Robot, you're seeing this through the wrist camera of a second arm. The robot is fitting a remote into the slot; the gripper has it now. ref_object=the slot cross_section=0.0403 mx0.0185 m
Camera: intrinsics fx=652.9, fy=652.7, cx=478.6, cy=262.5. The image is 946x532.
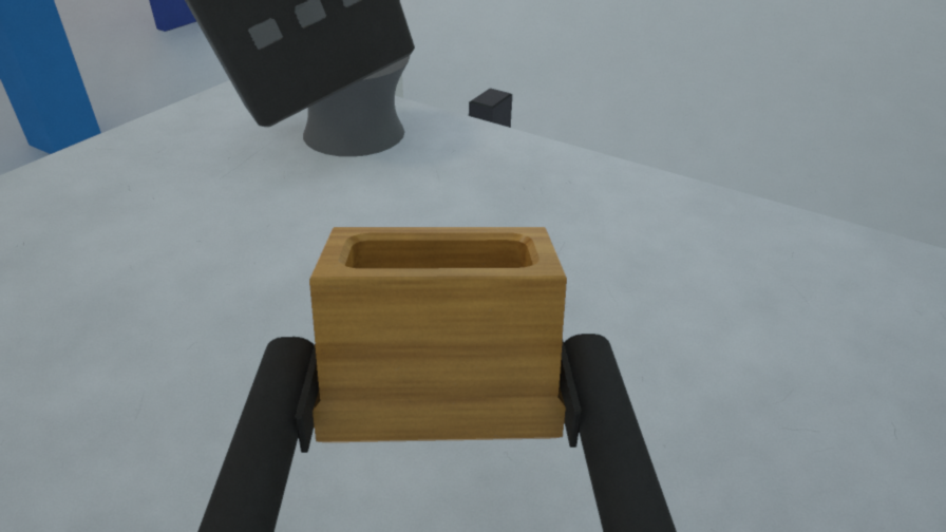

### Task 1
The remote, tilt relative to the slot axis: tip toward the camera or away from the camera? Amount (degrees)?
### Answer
away, 21 degrees

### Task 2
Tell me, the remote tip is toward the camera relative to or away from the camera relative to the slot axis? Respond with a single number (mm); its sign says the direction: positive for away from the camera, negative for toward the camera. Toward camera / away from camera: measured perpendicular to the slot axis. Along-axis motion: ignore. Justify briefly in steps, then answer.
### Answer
Tip at (331, 79), slot at (439, 249)
Gap along the axis ≈ 35.4 mm
Pushed straight in, it lands at (342, 238)
Its miss has a component of 14.2 px away from the camera
Scale that way ≈ 1.61 px/mm
Offset = 14.2 / 1.61 = 8.8 mm
Answer: 8.8

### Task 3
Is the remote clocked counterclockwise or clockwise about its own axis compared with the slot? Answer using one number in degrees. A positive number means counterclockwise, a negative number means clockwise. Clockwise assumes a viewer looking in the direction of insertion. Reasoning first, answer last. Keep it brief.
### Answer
Across its tip, its midline runs from (257, 117) to (401, 44)
Matched to the slot, that would run from (255, 99) to (409, 59)
So it's rolled about 26° counterclockwise
Answer: 26

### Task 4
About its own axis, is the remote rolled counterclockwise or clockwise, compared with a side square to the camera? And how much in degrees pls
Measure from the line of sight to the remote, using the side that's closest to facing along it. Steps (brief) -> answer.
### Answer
Across its tip, its midline runs from (257, 117) to (401, 44)
Square to the camera, that would run from (254, 110) to (406, 49)
So it's rolled about 11° counterclockwise
Answer: counterclockwise, 11 degrees
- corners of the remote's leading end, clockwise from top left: (249, 105), (389, 36), (413, 53), (266, 128)
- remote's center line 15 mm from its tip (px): (301, 11)
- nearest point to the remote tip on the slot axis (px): (438, 85)
